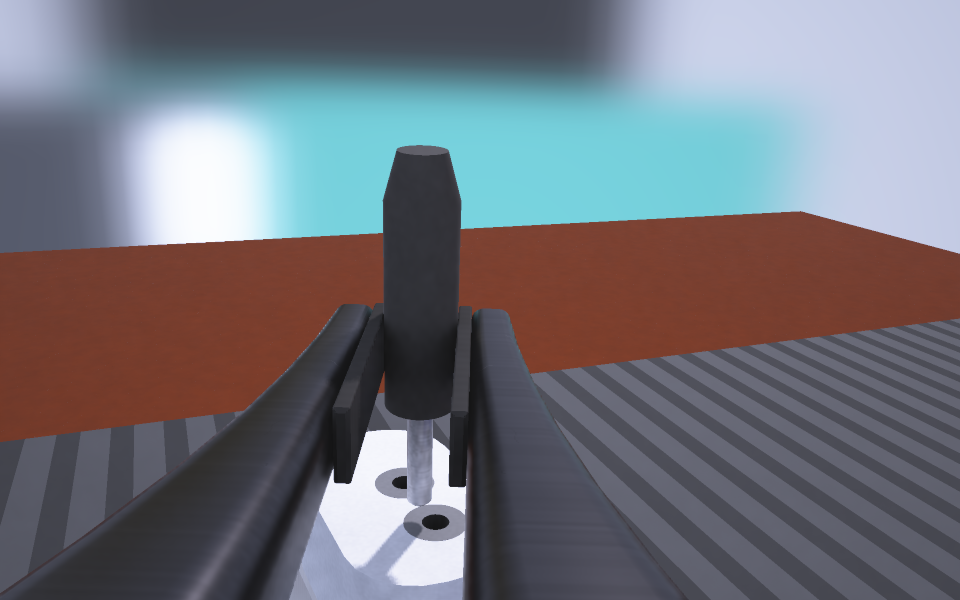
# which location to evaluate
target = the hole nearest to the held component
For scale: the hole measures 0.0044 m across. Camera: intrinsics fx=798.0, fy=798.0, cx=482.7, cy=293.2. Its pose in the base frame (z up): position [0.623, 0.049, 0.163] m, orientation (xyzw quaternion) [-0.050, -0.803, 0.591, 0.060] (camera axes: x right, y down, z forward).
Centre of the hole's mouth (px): (435, 522)
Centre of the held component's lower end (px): (419, 501)
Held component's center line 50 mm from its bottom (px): (422, 198)
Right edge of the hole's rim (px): (449, 522)
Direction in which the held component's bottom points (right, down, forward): [-0.04, 0.93, 0.36]
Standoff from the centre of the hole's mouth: 3.2 mm
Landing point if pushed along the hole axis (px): (419, 518)
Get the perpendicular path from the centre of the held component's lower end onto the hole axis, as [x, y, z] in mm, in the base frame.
[-2.5, 1.3, 0.0]
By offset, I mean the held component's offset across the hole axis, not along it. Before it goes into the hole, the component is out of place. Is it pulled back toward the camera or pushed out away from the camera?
Pushed out
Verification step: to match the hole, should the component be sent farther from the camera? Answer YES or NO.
NO
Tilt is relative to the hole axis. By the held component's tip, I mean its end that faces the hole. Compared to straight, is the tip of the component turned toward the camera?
No
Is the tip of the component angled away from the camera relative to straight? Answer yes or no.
yes
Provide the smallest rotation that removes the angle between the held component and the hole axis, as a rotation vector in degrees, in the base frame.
[4, -1, 0]
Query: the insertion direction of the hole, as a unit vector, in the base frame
[0.00, 0.00, -1.00]
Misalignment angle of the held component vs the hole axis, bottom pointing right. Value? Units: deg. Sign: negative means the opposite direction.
0
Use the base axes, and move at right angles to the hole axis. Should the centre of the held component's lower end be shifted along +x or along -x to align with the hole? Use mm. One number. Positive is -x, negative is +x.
2.5
